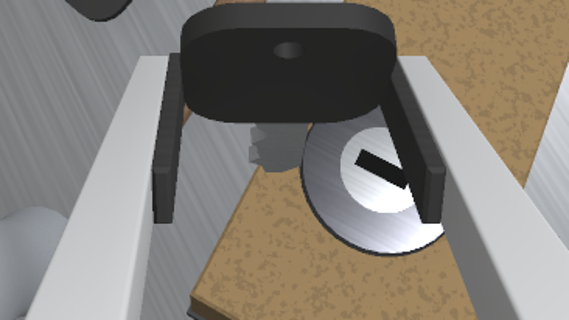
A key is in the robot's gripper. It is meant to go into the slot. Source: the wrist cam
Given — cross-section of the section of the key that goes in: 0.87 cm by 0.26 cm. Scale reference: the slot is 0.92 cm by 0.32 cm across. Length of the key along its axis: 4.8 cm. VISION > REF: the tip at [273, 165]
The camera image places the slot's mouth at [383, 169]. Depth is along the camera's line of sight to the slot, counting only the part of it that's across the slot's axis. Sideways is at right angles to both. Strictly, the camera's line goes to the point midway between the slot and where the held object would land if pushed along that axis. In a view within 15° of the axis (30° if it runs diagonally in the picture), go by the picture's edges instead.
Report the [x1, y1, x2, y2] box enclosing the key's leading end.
[265, 158, 281, 172]
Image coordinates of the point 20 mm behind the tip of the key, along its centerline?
[279, 115]
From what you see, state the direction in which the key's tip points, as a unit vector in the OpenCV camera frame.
[0.00, 0.57, 0.82]
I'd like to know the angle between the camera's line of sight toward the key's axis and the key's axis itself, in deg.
21
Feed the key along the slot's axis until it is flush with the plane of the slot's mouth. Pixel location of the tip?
[272, 167]
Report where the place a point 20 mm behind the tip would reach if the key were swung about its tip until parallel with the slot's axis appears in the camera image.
[283, 128]
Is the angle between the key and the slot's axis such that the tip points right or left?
Right
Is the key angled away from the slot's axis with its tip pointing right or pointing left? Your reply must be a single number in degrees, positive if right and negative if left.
4
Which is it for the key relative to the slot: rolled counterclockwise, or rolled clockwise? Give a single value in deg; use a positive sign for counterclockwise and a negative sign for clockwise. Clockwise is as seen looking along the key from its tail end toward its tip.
28
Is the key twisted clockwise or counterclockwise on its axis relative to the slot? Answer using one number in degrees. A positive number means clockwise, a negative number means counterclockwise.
-28
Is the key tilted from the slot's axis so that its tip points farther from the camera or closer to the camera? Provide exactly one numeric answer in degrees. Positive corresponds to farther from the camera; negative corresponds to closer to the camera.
-4
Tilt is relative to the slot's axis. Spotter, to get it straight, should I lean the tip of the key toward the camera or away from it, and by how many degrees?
Away from the camera, 4°
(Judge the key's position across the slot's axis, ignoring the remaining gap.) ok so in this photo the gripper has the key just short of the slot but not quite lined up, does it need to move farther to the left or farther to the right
farther to the right
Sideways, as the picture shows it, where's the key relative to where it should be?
Too far left
